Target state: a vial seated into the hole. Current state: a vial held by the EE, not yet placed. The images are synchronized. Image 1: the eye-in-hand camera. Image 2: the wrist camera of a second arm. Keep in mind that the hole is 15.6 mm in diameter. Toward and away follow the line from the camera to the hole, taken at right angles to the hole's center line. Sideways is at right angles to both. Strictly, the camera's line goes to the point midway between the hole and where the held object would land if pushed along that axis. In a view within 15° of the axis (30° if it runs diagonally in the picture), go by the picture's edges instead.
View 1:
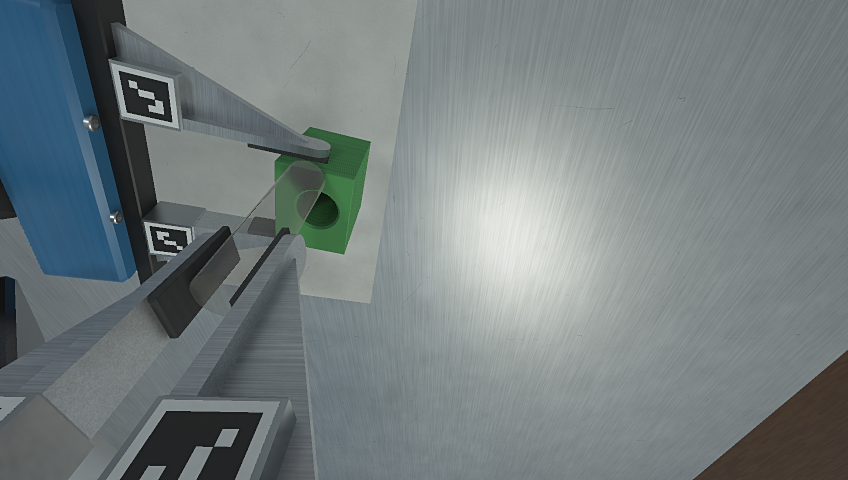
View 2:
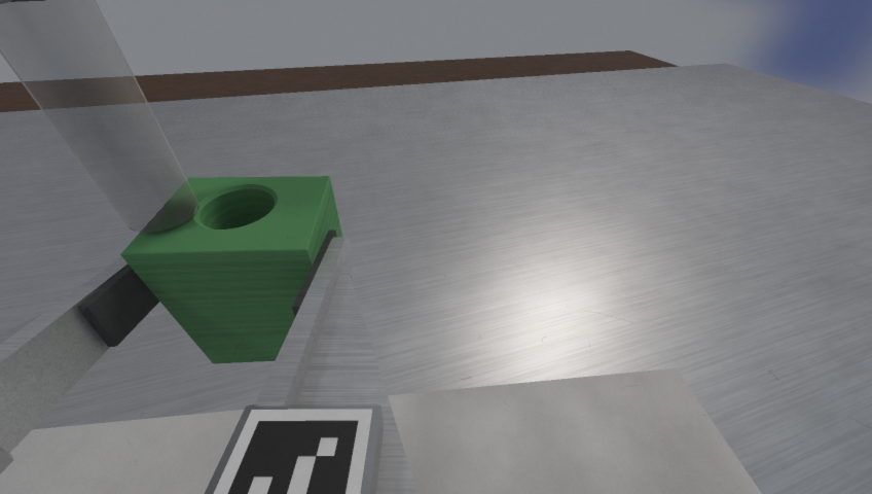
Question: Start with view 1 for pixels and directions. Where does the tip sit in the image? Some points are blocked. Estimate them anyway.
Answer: x=307, y=176
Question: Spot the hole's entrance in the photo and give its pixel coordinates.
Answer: x=316, y=210
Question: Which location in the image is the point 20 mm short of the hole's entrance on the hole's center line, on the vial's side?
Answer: x=299, y=240
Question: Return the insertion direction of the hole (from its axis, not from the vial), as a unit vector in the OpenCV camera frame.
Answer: [0.01, -0.57, 0.82]
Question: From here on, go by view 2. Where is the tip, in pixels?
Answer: x=165, y=215
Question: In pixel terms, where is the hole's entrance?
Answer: x=236, y=205
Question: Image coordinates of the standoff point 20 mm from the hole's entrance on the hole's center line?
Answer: x=196, y=116
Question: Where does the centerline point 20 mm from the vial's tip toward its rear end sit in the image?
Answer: x=109, y=123
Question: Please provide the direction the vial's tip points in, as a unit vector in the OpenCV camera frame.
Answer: [-0.06, 0.73, 0.68]
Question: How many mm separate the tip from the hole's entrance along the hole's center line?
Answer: 0.4 mm
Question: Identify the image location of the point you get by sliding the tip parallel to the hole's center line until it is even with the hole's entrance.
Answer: x=166, y=216
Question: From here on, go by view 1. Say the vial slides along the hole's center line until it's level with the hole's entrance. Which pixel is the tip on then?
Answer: x=307, y=176
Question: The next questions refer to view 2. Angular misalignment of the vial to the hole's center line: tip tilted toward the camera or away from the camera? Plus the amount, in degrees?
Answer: Away, 1°
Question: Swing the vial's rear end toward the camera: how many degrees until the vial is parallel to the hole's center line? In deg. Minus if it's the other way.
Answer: -1
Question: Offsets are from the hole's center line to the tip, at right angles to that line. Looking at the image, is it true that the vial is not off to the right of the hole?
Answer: Yes
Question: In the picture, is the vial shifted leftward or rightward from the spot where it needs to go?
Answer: It's shifted leftward.
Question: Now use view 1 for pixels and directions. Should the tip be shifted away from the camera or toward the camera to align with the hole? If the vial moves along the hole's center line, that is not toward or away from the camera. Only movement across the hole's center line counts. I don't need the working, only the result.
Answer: Away
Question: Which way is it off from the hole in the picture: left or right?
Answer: Left
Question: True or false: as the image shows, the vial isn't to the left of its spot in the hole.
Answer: False
